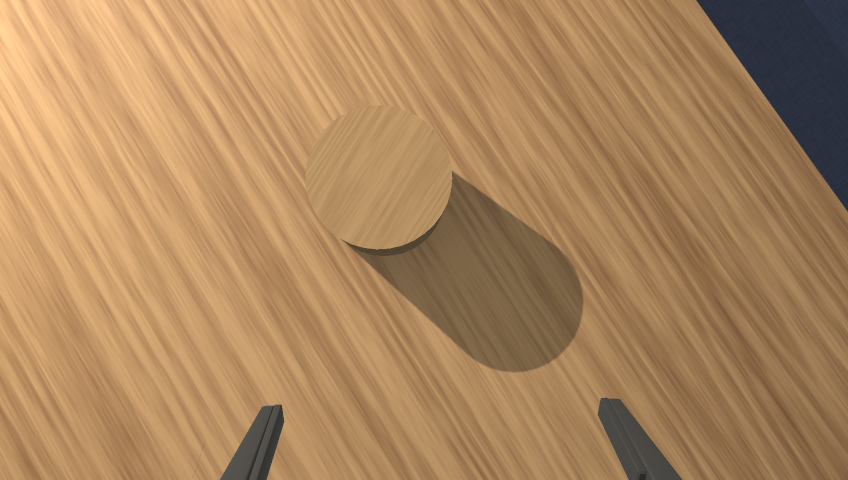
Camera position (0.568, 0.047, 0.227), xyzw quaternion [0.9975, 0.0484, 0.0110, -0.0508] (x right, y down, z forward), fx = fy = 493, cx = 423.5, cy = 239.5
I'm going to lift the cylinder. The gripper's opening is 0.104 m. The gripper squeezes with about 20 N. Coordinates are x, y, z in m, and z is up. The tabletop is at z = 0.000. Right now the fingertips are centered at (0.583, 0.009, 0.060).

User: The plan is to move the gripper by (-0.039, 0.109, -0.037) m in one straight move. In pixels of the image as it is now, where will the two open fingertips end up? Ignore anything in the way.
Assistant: (245, 118) and (490, 117)

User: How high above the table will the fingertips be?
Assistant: 0.024 m

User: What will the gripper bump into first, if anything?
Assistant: Nothing

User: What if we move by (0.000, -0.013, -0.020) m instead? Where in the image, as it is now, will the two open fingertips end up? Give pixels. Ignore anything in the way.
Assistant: (293, 434) and (576, 427)

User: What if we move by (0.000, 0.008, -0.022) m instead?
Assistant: (301, 375) and (577, 370)

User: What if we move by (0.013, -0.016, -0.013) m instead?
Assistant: (323, 452) and (617, 445)

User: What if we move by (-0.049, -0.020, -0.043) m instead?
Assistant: (184, 424) and (439, 419)

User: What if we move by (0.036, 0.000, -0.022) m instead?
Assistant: (394, 406) and (669, 400)

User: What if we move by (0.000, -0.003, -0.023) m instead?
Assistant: (298, 404) and (575, 398)
